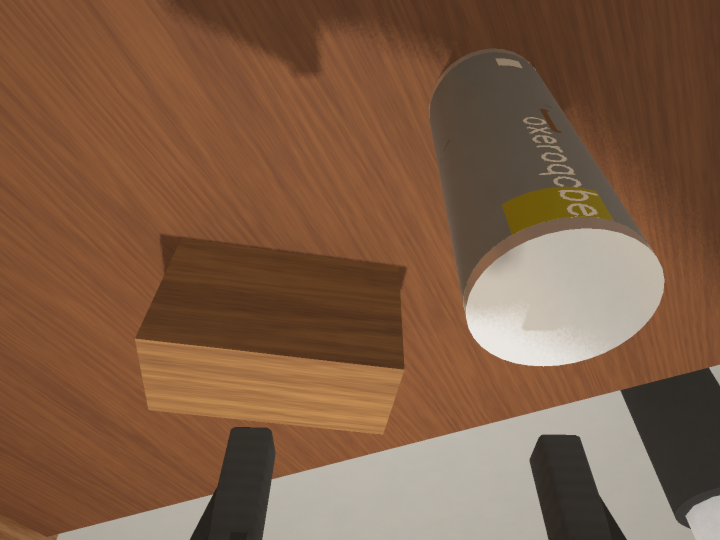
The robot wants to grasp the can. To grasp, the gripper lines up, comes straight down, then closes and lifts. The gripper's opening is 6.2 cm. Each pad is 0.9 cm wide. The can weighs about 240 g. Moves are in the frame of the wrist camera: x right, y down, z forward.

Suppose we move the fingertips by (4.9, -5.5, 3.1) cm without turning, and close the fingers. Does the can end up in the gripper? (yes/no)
yes

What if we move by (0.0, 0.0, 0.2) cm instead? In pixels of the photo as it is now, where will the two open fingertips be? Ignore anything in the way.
(275, 438) and (530, 444)

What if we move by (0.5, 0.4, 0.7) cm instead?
(297, 450) and (543, 456)
